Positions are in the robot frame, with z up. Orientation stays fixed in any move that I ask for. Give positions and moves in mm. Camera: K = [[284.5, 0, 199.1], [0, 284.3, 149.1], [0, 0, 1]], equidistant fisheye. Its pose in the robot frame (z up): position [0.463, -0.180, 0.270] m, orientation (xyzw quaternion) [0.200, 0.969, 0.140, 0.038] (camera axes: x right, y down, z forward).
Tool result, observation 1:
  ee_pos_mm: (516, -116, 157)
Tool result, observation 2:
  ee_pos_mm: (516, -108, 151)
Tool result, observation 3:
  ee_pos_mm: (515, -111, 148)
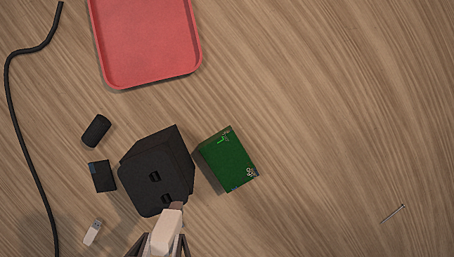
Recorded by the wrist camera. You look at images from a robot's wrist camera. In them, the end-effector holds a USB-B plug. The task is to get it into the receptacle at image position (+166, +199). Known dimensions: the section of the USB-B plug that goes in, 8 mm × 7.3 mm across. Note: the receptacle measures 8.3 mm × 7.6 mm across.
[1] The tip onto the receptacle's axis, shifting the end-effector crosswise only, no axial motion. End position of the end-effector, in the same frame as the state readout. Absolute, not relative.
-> (531, -103, 148)

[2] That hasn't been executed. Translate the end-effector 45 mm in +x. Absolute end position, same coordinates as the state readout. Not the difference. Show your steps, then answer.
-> Now at (515, -111, 148)
Move by (45, 0, 0)
x: 515 + 45 = 560
y: -111 + 0 = -111
z: 148 + 0 = 148
=> (560, -111, 148)
